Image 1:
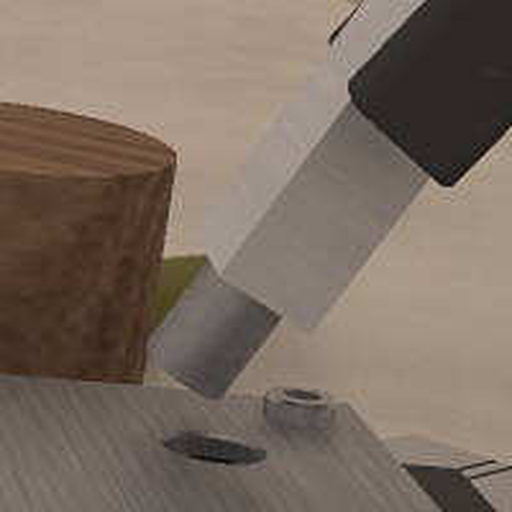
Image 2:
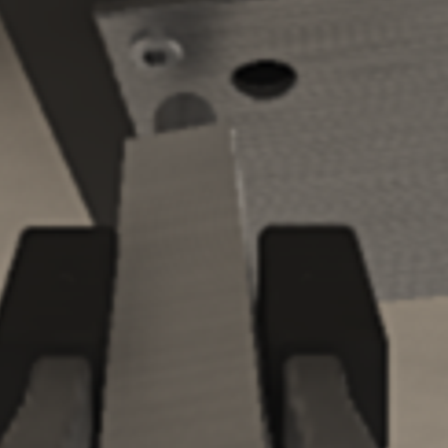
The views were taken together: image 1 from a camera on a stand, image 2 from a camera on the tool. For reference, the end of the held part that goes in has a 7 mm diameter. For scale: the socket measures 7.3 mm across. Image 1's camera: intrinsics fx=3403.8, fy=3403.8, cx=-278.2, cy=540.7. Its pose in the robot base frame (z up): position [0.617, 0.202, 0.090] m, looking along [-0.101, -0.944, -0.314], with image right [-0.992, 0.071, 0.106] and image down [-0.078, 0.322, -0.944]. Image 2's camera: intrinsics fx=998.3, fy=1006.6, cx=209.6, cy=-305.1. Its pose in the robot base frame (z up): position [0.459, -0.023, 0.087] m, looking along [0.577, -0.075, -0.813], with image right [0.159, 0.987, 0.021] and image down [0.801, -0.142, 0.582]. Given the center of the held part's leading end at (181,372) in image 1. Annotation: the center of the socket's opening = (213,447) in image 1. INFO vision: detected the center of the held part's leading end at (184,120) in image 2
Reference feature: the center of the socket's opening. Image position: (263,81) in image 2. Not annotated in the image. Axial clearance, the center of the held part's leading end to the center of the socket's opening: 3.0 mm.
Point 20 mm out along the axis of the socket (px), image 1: (256,178)
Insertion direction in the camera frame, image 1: [-0.11, 0.94, 0.31]
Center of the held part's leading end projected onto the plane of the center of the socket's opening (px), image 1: (175,411)

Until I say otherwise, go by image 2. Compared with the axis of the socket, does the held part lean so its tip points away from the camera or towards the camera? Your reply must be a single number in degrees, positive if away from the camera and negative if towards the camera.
28

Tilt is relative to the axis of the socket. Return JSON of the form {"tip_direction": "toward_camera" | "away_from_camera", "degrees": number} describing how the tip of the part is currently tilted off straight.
{"tip_direction": "away_from_camera", "degrees": 28}
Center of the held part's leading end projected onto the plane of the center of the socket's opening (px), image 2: (184,95)
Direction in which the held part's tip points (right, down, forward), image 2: [-0.04, -0.14, 0.99]
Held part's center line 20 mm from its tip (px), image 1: (344,157)
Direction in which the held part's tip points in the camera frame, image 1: [-0.55, 0.77, 0.32]

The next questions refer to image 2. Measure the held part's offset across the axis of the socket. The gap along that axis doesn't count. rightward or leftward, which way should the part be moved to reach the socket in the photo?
rightward
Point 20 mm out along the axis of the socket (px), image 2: (277,273)
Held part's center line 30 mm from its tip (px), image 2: (188,333)

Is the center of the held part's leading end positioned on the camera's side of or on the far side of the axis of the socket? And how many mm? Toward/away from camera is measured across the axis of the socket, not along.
Far side, 2.2 mm

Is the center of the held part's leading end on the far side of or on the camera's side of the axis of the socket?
Far side
